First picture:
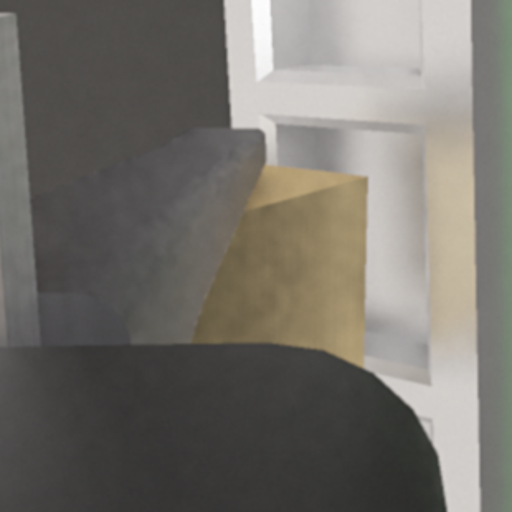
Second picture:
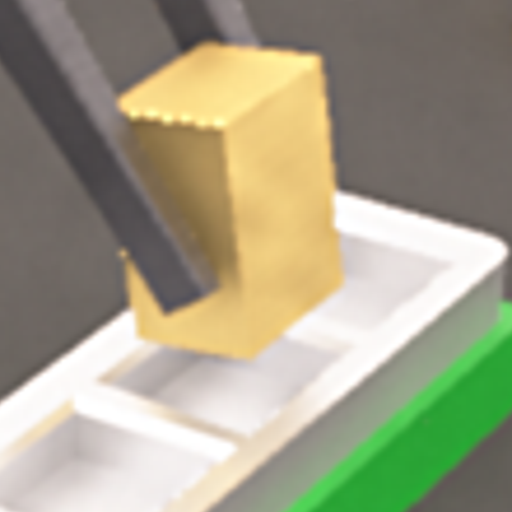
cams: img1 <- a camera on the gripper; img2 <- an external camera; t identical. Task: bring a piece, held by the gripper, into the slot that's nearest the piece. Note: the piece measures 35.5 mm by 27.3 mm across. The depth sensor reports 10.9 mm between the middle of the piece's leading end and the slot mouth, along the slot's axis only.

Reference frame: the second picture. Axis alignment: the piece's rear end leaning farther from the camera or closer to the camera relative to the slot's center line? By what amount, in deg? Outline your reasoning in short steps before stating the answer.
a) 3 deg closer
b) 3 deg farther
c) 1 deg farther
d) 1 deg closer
If it were straight, the piece would be seen about 62° from end-on
It's seen about 65° from end-on
Its rear end leans 65 - 62 = 3° farther from the camera, so its leading end points closer to the camera
Answer: b
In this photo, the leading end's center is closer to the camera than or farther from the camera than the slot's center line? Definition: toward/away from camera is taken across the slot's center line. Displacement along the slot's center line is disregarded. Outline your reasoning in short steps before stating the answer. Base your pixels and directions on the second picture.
The second picture: leading end at (241, 313), slot at (226, 363)
The first picture: leading end at (295, 271), slot at (342, 245)
Let g be the gap along the axis, d the offset away from the second picture's camera, and s the offset to the right in the second picture
s ≈ 2.4 mm
In the second picture it looks 10.2 mm out along the axis: 0.88 g + 0.48 d = 10.2
In the first picture it looks 1.5 mm across the axis (down is positive): 0.99 d + 0.13 s = 1.5
Solving: g = 10.9 mm, d = 1.2 mm
Answer: farther
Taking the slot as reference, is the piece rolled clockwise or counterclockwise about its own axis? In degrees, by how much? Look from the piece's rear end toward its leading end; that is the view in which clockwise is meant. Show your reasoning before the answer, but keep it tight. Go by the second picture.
Across its leading end, its midline runs from (184, 303) to (299, 323)
Matched to the slot, that would run from (183, 304) to (300, 321)
So it's rolled about 2° clockwise
Answer: clockwise, 2 deg
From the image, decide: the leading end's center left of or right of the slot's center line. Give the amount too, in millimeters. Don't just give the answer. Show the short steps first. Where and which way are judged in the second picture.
Leading end at (241, 313), slot at (226, 363)
Gap along the axis ≈ 10.9 mm
Pushed straight in, it lands at (238, 360)
Its miss has a component of 12.1 px right
Scale that way ≈ 4.96 px/mm
Offset = 12.1 / 4.96 = 2.4 mm
Answer: right, 2.4 mm
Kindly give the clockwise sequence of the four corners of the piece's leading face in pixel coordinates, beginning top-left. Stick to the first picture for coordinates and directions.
(228, 160), (368, 176), (363, 386), (228, 358)
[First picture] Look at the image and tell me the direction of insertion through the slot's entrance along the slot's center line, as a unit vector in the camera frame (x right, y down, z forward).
[0.57, -0.17, 0.80]
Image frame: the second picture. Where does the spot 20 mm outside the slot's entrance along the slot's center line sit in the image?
(231, 274)
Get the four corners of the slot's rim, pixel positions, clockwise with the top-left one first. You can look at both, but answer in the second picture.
(103, 380), (207, 302), (345, 345), (246, 428)
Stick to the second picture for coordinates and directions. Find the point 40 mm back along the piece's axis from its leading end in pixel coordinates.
(218, 128)
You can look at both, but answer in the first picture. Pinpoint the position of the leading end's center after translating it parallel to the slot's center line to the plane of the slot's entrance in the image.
(336, 257)
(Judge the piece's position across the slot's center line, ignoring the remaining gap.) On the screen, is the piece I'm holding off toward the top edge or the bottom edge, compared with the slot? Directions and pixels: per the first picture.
bottom
